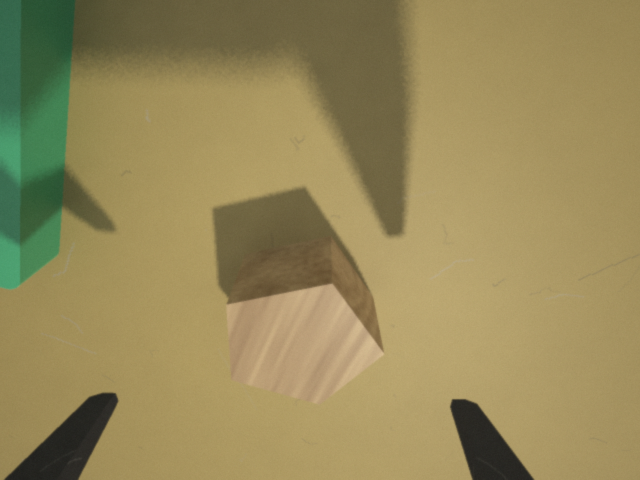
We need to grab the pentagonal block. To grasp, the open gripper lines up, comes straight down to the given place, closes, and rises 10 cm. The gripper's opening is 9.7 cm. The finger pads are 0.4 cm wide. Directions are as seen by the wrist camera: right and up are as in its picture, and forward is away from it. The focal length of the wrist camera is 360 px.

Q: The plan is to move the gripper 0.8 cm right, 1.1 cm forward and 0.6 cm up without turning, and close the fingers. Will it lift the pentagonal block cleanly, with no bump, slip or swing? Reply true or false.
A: false

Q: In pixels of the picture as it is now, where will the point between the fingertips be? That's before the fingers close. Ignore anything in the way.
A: (313, 365)
